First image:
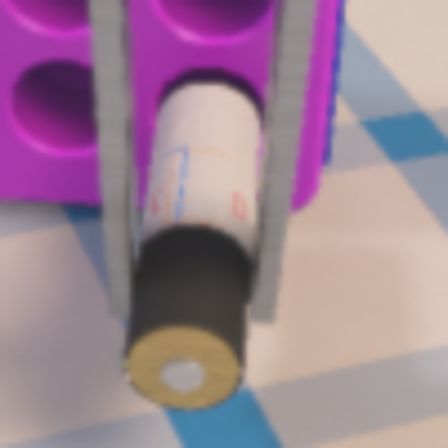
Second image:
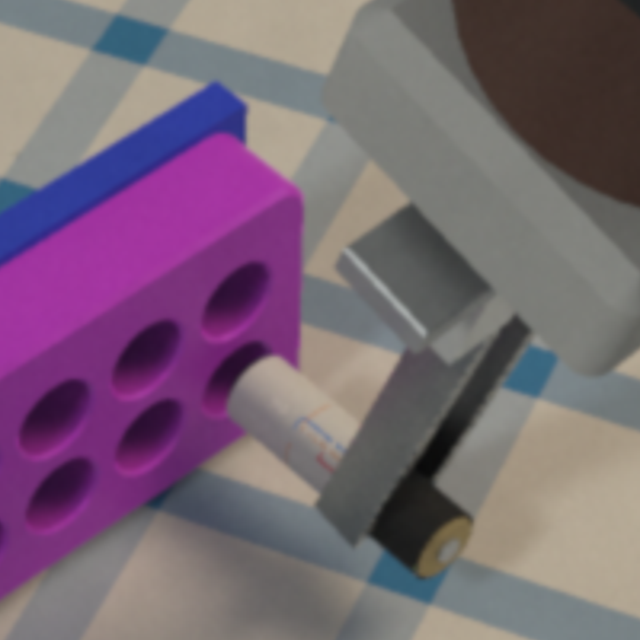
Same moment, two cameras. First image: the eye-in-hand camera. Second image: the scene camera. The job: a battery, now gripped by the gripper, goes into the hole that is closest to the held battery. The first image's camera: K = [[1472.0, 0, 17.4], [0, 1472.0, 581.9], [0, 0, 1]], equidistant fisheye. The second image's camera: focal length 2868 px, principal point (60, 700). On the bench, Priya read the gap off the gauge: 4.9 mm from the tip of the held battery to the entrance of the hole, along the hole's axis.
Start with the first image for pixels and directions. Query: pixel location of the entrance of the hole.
(210, 117)
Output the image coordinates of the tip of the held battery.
(208, 125)
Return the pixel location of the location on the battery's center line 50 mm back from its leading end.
(183, 369)
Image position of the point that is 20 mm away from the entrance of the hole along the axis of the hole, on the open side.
(201, 199)
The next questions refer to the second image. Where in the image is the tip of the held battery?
(255, 387)
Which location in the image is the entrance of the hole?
(237, 380)
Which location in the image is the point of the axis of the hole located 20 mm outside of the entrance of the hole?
(310, 441)
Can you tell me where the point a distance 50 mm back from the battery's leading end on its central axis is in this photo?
(445, 547)
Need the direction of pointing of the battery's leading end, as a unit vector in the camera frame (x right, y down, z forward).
[-0.63, -0.61, 0.47]
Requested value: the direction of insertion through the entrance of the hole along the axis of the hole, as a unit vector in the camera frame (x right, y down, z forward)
[-0.63, -0.61, 0.47]
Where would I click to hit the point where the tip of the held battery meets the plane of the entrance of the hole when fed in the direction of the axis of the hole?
(237, 372)
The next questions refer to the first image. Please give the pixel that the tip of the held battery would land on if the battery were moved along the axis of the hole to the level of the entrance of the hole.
(210, 106)
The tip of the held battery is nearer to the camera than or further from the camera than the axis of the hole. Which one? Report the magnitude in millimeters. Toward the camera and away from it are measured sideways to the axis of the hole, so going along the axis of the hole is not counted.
nearer, 2.0 mm
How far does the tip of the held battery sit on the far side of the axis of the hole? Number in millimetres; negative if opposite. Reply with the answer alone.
-2.0
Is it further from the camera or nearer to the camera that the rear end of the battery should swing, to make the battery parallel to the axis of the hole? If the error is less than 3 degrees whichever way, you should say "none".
none
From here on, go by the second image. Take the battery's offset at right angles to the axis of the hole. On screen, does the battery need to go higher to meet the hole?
No
